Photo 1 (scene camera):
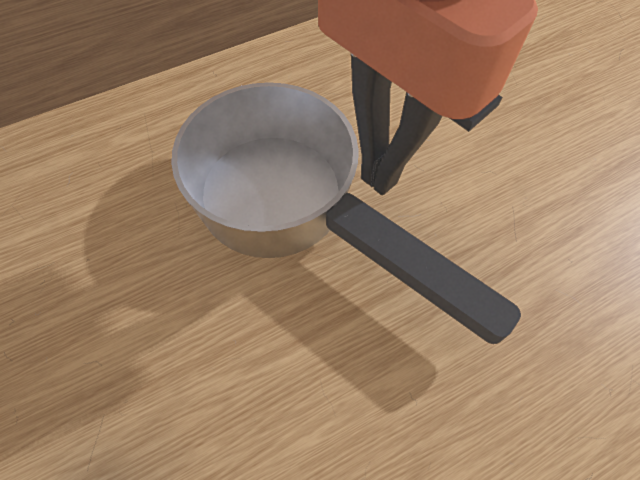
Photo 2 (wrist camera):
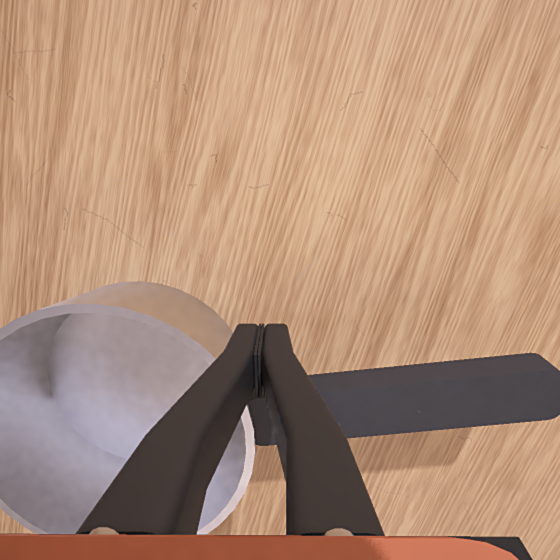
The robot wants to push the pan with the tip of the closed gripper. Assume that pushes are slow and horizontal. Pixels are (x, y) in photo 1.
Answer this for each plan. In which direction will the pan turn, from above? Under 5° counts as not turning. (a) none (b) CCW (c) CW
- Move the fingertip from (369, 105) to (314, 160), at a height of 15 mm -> a
